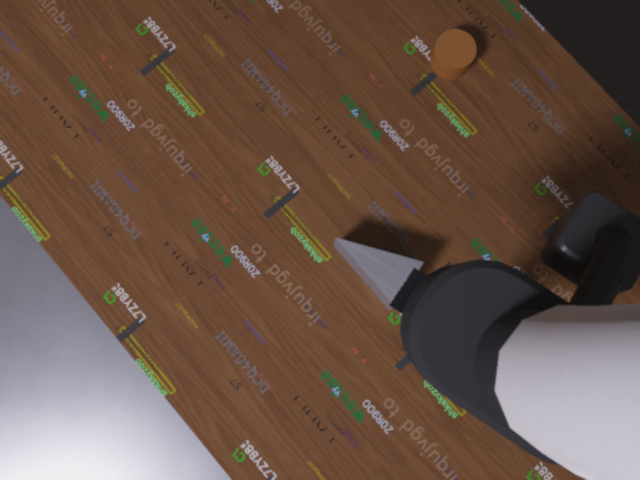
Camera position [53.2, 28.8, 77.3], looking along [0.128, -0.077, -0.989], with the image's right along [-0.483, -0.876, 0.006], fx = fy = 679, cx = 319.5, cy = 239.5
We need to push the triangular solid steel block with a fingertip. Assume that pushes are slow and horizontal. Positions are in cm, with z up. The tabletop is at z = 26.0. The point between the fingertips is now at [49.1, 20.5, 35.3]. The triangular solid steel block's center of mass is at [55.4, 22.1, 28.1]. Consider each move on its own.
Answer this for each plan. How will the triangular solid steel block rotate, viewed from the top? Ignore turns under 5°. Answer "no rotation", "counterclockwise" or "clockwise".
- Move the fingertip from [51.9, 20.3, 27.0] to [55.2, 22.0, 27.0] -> no rotation
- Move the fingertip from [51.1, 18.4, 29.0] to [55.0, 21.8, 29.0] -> no rotation
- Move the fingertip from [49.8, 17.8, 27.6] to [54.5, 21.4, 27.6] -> no rotation
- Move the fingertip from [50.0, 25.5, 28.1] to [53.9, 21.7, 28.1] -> counterclockwise
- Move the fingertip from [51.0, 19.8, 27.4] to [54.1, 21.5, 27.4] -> no rotation
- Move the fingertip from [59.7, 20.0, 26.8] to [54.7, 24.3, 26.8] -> counterclockwise
